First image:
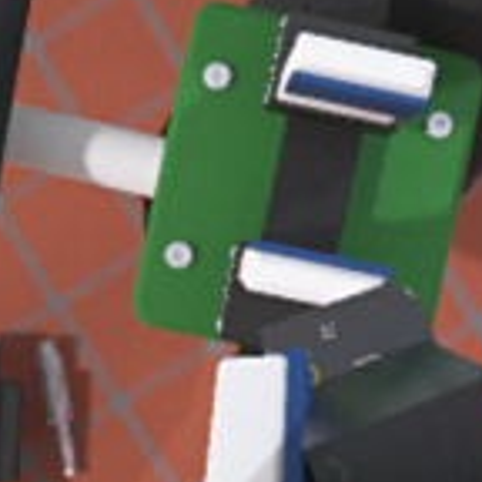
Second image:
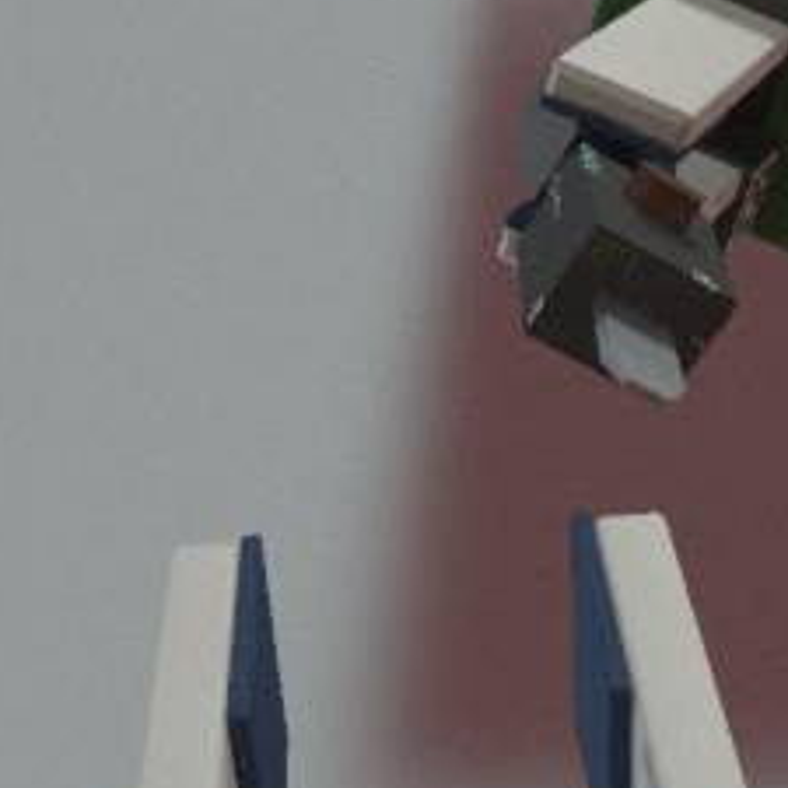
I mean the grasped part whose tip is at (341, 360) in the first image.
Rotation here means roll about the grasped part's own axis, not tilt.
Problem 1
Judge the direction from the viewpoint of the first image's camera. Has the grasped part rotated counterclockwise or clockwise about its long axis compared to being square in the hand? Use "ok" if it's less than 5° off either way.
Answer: Counterclockwise
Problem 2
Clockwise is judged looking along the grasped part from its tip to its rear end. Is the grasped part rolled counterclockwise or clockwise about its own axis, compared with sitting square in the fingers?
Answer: Clockwise
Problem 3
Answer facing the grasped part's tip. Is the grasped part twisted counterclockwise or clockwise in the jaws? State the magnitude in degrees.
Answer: Clockwise, 17°
